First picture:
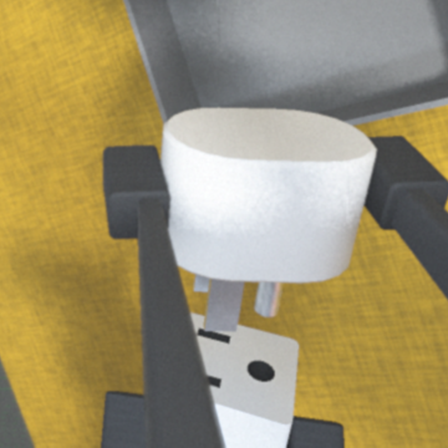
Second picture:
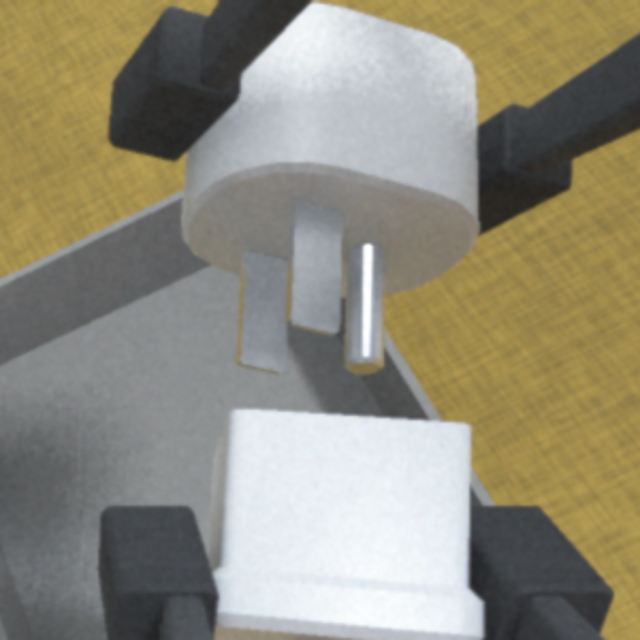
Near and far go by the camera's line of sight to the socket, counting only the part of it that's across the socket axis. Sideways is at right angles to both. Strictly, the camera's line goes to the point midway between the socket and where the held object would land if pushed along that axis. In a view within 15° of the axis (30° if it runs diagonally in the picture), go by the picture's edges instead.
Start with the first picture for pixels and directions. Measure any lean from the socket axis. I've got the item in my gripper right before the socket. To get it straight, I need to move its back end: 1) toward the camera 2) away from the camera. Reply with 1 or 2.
1

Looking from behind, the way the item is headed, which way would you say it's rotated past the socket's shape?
Counterclockwise.

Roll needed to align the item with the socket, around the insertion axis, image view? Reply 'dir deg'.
cw 20

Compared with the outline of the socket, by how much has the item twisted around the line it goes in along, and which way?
Anticlockwise, 20°.

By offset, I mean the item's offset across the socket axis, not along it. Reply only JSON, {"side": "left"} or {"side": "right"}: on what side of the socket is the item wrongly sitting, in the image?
{"side": "left"}

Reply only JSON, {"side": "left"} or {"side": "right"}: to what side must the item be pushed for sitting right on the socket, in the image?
{"side": "right"}

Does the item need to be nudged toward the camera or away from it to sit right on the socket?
Toward it
